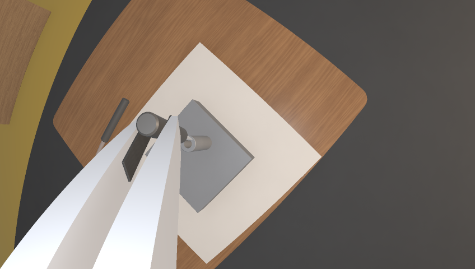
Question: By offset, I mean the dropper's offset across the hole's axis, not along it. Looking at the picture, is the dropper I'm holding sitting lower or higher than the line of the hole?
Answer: higher
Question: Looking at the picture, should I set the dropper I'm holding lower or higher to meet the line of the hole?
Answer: lower
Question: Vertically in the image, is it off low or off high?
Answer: High
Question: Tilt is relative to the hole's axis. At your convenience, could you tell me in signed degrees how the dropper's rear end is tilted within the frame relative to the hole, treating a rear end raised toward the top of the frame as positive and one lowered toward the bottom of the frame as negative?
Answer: +4°
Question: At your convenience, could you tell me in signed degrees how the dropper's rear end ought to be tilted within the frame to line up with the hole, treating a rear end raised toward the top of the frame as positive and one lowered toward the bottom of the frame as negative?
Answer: -4°
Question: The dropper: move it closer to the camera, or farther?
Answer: Farther
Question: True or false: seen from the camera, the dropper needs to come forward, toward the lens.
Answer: False
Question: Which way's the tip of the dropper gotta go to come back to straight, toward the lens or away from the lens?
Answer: Toward
